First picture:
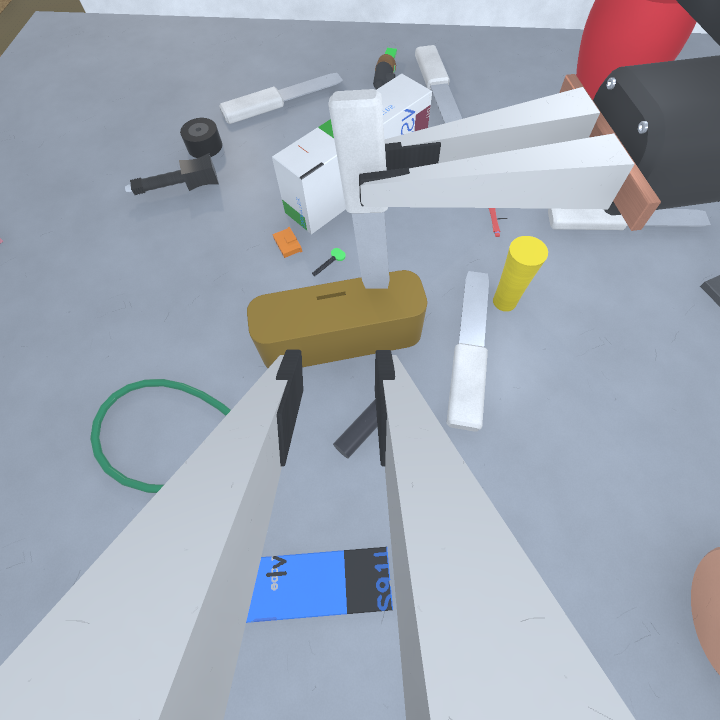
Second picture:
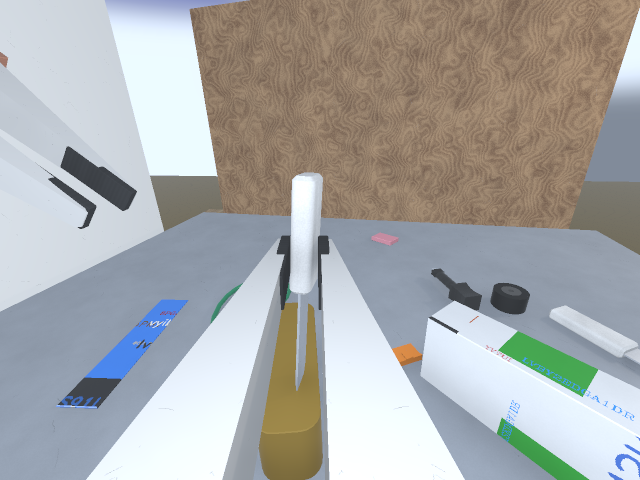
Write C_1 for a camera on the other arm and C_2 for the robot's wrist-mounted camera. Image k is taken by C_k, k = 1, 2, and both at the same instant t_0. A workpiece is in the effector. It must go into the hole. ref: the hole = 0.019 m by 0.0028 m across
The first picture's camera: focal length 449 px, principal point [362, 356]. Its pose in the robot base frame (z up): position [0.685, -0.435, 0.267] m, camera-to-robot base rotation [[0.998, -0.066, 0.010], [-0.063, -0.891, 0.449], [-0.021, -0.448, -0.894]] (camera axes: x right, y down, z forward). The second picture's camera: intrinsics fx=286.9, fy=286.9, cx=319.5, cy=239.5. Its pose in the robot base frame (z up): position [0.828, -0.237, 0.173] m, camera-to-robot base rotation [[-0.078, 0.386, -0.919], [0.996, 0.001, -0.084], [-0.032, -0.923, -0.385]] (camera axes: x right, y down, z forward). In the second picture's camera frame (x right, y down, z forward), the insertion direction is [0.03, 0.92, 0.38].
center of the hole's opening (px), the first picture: [331, 295]
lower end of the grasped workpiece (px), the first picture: [376, 287]
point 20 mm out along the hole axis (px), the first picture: [328, 277]
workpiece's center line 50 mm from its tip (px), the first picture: [370, 230]
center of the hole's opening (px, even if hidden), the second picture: [301, 346]
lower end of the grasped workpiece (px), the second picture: [300, 381]
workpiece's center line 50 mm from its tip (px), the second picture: [303, 311]
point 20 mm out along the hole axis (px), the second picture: [299, 324]
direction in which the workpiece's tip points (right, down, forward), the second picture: [-0.05, 0.95, 0.32]
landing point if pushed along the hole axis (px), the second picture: [300, 382]
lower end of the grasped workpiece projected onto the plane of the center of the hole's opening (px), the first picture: [376, 288]

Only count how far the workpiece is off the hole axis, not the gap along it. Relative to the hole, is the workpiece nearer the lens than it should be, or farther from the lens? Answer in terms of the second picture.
Nearer

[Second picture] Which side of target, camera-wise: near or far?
Near.

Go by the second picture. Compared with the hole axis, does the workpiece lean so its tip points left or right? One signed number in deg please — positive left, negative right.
5

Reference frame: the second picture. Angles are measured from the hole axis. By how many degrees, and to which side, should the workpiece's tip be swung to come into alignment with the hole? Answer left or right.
5 degrees, right

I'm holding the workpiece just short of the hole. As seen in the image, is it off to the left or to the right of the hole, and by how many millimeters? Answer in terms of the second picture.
To the left, 3 mm

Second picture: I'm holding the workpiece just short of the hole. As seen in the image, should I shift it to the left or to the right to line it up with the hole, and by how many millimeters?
To the right, 3 mm

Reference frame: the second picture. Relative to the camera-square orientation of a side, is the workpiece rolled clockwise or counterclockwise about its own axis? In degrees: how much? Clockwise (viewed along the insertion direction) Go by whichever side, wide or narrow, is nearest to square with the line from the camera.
clockwise, 14 degrees

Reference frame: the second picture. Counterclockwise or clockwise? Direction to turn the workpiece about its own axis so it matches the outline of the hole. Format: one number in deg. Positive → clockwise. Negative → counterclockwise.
-16

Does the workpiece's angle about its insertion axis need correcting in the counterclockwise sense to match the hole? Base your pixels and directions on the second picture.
Yes.

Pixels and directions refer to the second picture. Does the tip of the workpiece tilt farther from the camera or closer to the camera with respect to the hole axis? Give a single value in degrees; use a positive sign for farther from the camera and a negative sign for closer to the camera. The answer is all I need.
-3

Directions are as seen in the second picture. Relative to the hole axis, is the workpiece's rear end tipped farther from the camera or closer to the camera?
farther

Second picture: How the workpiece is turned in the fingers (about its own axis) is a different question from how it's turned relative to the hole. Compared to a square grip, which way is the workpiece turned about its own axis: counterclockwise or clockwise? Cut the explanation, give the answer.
clockwise

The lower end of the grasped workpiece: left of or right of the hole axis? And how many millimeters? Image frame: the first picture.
right, 30 mm

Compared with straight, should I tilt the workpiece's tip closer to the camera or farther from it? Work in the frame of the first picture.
Farther from the camera.

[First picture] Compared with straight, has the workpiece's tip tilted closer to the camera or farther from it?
Closer to the camera.
